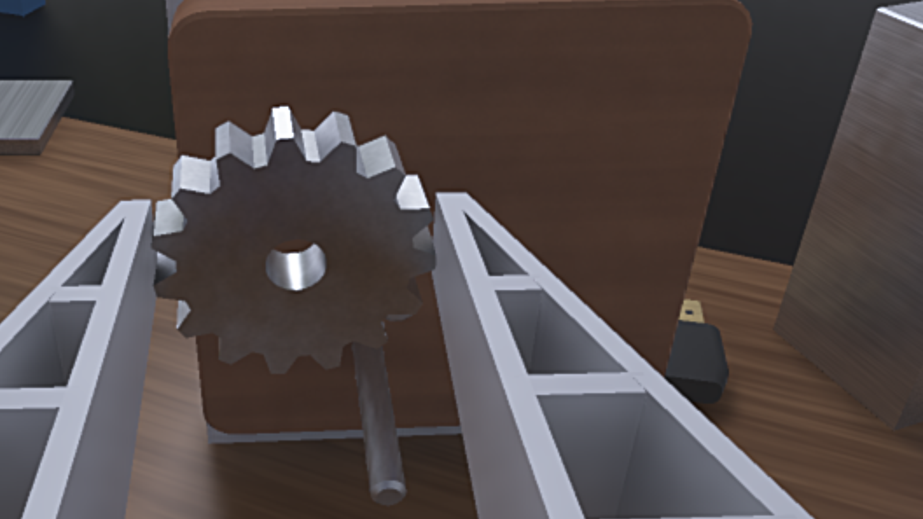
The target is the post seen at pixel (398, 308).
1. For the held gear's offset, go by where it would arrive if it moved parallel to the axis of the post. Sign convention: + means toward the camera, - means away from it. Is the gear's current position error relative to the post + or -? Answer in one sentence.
The error is +.
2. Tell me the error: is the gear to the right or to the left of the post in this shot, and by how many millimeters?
To the left, 12.5 millimeters
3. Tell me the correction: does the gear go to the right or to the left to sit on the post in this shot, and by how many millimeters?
To the right, 12.5 millimeters
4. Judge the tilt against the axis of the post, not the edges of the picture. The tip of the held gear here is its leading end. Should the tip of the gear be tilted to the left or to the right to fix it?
The tip should be tilted to the right.
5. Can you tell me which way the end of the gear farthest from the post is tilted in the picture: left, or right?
Right
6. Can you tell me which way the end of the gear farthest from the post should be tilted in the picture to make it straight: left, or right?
Left
